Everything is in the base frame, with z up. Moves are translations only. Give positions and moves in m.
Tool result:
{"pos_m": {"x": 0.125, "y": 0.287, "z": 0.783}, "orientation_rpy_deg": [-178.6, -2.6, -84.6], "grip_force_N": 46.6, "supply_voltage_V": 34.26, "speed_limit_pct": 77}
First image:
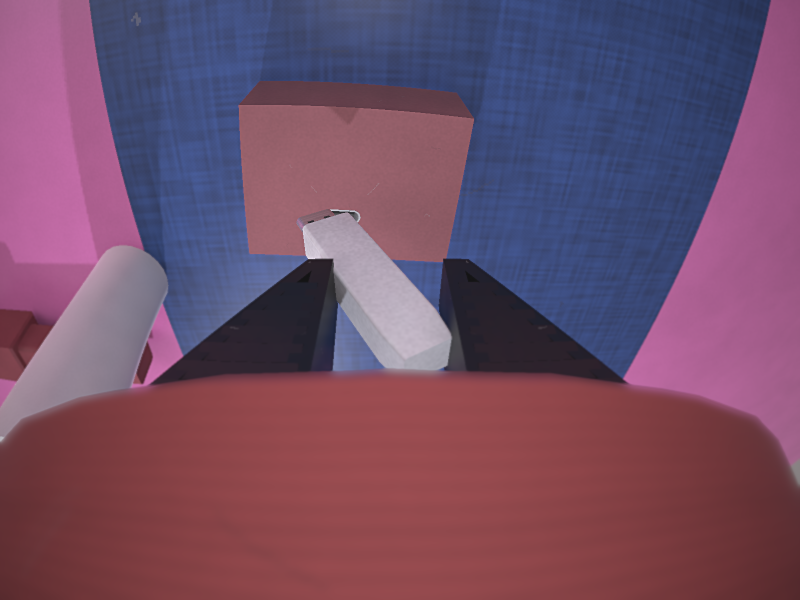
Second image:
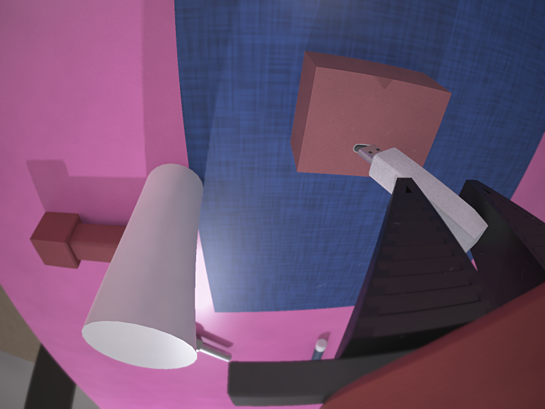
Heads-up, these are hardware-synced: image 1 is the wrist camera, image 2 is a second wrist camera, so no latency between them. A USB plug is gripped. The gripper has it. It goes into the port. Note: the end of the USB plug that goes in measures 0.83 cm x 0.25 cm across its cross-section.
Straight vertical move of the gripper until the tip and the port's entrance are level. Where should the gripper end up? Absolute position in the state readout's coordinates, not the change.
{"x": 0.125, "y": 0.287, "z": 0.771}
